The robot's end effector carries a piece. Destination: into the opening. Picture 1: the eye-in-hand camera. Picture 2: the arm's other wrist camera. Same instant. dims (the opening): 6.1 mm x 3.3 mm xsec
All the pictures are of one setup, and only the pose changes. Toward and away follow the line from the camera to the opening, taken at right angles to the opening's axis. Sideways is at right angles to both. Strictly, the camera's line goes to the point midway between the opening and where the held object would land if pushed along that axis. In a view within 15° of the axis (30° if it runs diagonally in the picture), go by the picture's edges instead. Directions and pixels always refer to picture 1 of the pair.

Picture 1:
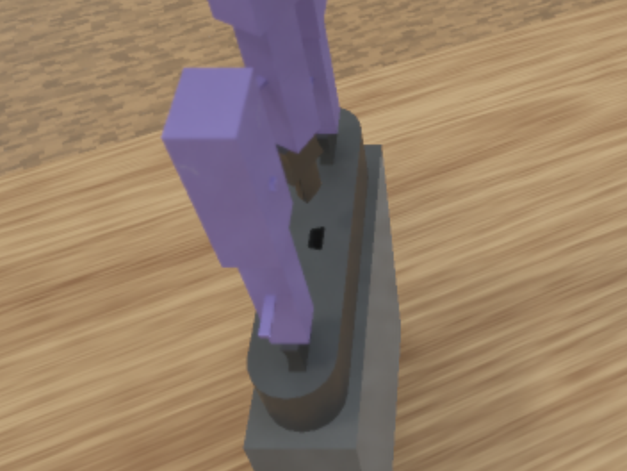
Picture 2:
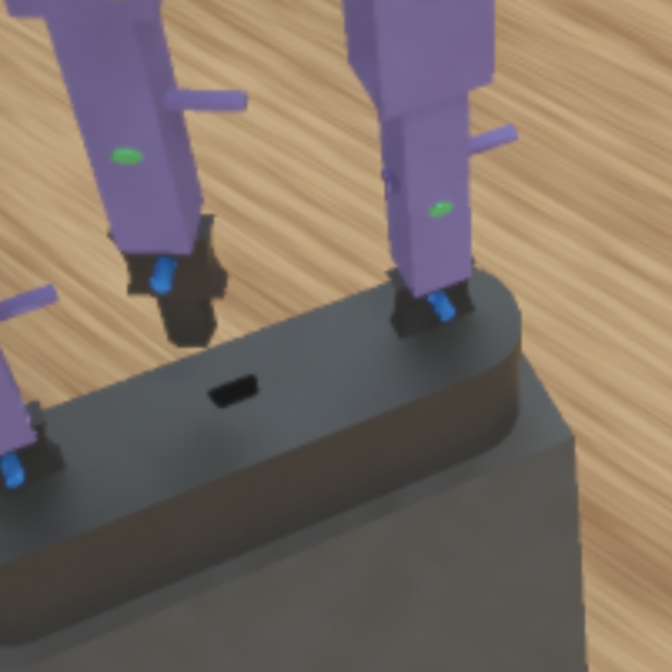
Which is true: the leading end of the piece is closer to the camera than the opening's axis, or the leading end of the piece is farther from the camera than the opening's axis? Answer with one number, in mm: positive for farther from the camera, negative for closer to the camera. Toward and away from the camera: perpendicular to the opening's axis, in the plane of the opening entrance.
+2.9
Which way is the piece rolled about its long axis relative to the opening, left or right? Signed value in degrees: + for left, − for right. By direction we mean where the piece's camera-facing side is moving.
+29
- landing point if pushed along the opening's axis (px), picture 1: (318, 226)

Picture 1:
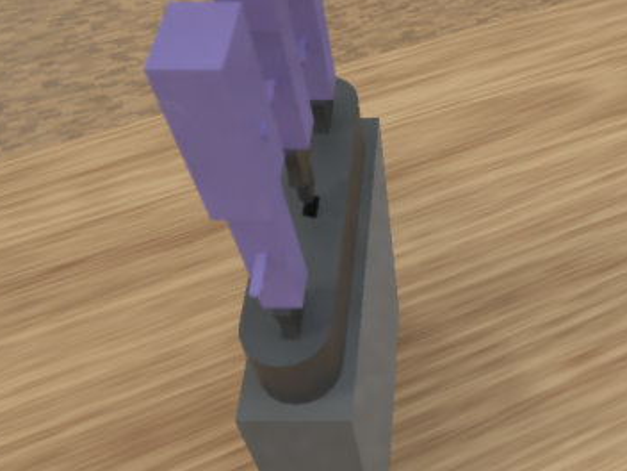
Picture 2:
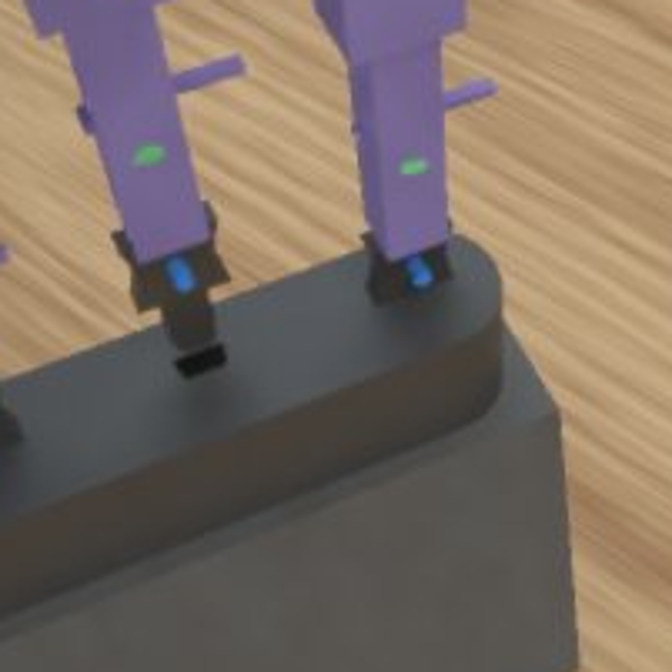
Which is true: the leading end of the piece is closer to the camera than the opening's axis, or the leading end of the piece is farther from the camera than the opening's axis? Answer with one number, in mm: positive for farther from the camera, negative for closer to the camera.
0.0
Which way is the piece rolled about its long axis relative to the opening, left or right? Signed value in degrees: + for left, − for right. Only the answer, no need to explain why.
0
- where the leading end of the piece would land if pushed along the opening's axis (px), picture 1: (311, 206)

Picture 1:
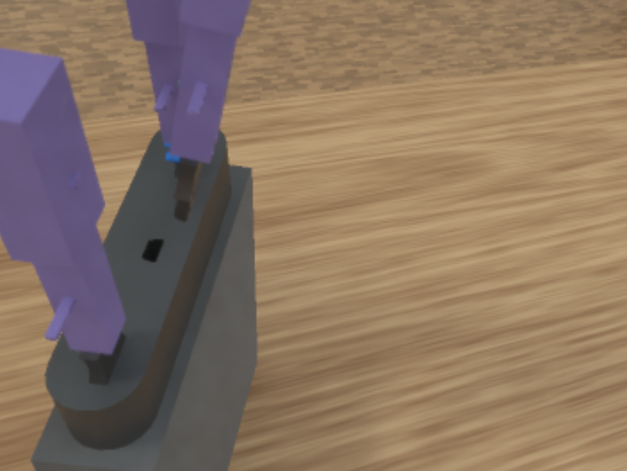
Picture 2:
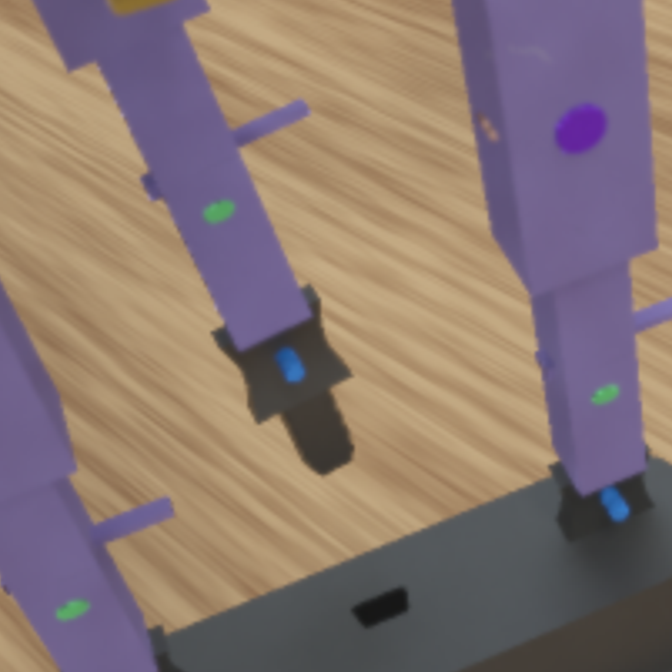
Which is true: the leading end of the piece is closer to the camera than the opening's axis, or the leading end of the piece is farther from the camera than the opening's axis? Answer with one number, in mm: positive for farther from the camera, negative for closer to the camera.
-3.9
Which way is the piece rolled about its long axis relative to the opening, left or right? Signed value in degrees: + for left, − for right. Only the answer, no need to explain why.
-4
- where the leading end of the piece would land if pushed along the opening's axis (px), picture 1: (190, 256)
